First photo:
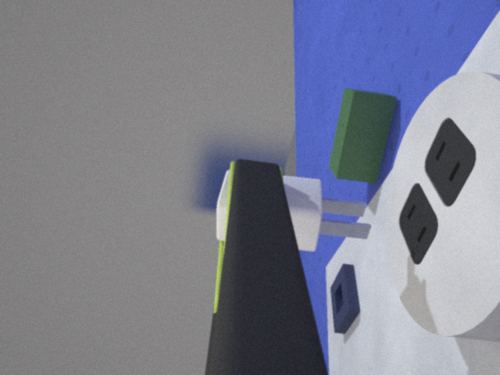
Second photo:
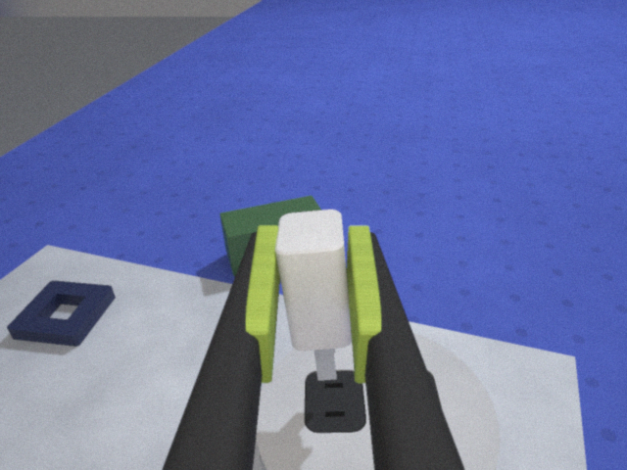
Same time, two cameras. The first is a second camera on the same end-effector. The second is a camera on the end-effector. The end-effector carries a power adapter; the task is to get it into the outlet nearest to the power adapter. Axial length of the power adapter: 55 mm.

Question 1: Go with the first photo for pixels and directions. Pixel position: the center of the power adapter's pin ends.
[367, 220]
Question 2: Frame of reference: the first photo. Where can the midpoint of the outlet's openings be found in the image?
[416, 222]
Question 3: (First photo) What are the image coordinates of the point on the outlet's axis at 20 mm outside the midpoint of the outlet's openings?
[364, 216]
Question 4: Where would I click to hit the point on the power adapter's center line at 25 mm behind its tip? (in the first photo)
[301, 213]
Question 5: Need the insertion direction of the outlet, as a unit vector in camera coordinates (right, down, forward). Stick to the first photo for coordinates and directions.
[0.99, 0.12, 0.04]
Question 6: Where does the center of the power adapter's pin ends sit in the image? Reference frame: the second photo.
[327, 365]
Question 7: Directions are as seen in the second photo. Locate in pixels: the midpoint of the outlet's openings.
[334, 399]
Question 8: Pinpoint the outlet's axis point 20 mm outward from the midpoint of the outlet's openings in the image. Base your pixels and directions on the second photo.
[333, 363]
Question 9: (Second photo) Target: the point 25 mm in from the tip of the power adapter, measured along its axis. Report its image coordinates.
[319, 309]
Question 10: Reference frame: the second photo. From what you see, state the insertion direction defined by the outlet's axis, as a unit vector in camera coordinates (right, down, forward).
[0.04, 0.82, 0.56]
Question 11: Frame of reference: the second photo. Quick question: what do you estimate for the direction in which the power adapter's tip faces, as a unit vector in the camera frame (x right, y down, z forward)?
[0.11, 0.86, 0.50]
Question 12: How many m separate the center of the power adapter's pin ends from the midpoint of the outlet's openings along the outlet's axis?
0.0180 m
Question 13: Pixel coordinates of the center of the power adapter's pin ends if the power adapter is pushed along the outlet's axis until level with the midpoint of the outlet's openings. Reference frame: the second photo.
[328, 397]
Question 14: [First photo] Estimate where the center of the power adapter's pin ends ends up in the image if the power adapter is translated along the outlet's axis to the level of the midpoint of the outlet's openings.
[413, 225]
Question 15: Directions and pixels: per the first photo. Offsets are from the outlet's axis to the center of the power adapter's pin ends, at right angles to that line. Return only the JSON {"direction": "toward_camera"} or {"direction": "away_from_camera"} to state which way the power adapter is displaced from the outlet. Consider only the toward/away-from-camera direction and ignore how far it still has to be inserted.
{"direction": "away_from_camera"}
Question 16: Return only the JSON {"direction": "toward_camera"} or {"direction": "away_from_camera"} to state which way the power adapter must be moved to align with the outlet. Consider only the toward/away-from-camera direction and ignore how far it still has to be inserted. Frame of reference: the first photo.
{"direction": "toward_camera"}
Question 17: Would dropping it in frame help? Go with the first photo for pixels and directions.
No
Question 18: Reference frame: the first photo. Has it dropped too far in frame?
Yes
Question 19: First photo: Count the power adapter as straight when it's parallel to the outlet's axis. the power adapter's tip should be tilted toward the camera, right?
no
